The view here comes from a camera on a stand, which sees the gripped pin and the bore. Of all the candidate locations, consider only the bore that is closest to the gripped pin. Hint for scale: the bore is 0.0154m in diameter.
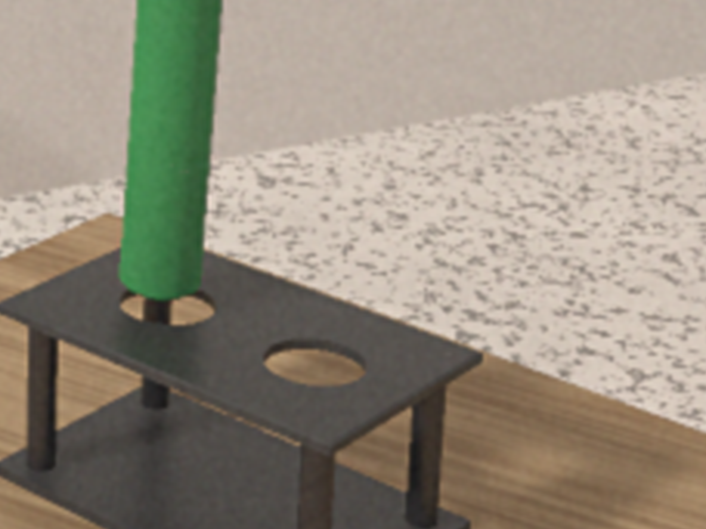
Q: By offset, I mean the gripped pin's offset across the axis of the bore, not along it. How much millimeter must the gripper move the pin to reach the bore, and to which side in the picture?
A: 1.3 mm to the right
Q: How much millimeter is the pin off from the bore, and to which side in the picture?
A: 1.3 mm to the left
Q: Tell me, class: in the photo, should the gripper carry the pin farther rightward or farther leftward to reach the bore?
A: It should carry it farther rightward.
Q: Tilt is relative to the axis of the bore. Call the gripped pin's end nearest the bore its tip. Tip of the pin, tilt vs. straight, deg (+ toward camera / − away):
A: -4.1°
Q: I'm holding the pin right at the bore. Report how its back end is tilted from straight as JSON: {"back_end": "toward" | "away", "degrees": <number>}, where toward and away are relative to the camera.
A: {"back_end": "toward", "degrees": 4.1}
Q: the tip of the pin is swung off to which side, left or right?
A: left
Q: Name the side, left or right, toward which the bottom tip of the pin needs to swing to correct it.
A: right
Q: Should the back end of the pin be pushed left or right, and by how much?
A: Left, 1.9°
